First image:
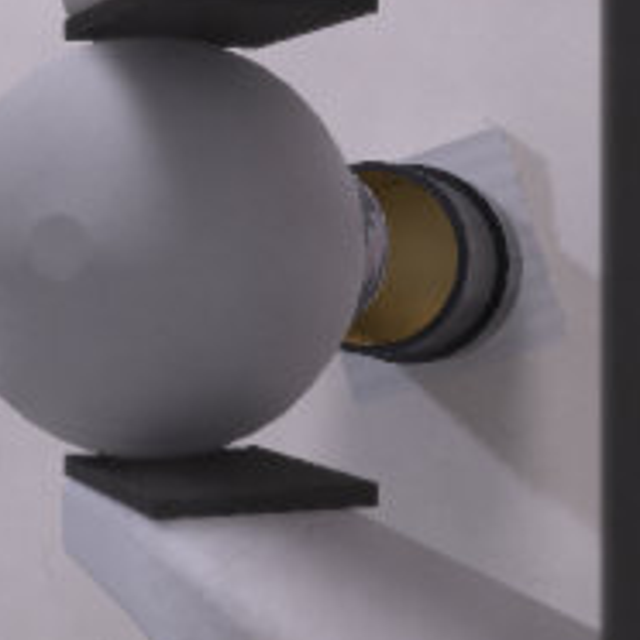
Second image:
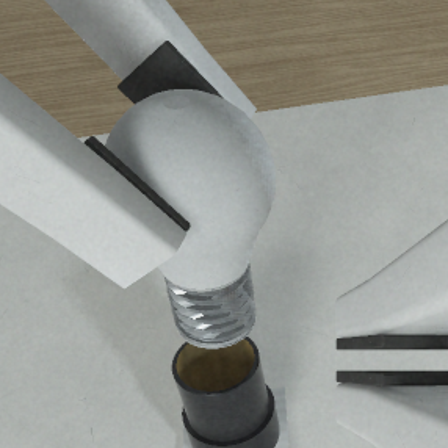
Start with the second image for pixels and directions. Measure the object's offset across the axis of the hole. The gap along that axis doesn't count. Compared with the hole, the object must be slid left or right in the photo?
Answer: Left

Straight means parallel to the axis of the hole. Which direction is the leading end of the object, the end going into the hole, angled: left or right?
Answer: left

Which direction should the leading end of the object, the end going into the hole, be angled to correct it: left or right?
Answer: right

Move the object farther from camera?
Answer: Yes

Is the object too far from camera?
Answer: No
